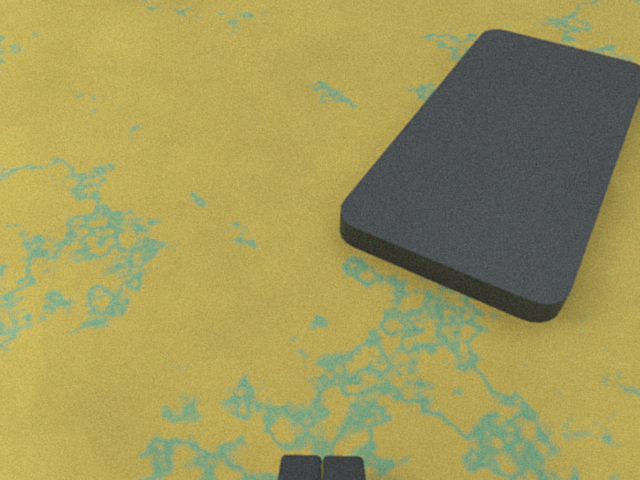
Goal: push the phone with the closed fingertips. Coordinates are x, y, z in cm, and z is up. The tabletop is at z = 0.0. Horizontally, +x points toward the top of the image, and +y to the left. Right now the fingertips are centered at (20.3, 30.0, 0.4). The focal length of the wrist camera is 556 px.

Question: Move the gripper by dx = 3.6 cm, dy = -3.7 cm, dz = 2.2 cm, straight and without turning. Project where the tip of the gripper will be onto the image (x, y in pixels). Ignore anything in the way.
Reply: (473, 290)

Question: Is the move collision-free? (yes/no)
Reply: yes
